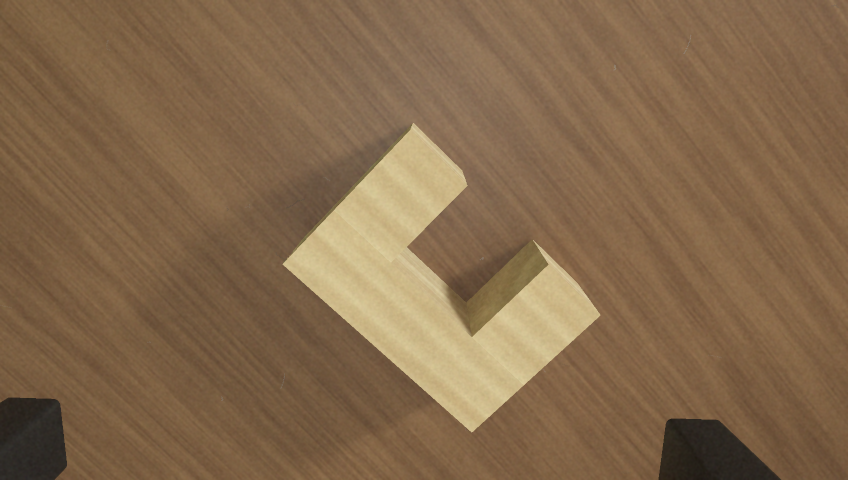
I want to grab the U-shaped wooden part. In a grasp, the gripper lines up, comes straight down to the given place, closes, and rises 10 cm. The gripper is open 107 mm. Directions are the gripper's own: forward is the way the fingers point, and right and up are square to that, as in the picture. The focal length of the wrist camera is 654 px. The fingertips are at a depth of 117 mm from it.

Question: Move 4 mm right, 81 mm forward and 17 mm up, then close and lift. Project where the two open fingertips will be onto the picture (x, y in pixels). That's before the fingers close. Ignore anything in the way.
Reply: (221, 238) and (587, 249)

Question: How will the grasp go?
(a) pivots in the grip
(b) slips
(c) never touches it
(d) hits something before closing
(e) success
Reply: e
